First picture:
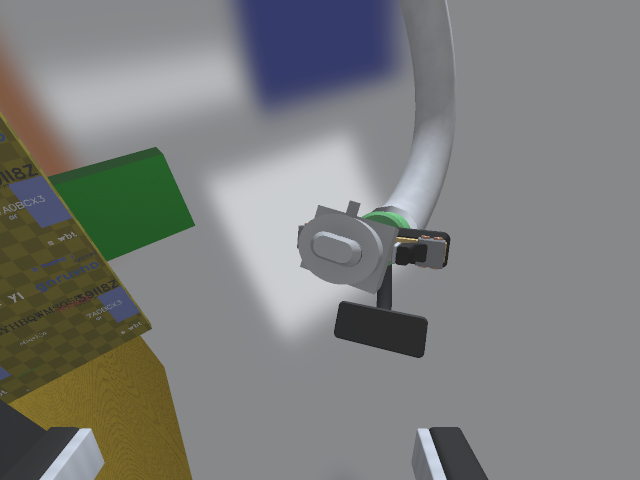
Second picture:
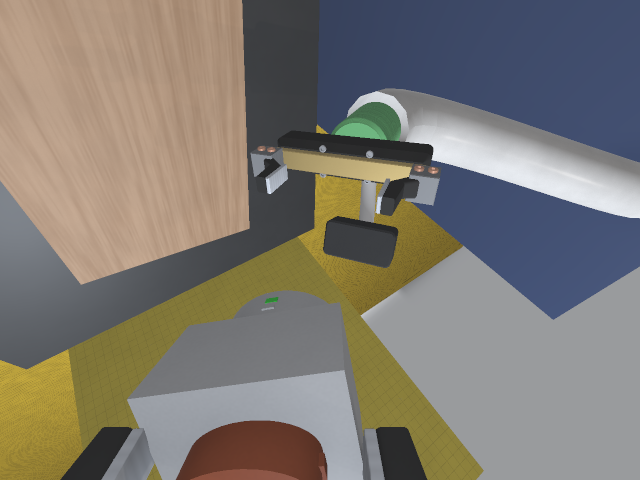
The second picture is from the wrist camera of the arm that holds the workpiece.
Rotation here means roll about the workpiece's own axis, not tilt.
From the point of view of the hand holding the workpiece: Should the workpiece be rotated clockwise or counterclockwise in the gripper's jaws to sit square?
Clockwise
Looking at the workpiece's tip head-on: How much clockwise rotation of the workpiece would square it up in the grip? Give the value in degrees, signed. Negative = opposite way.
-11
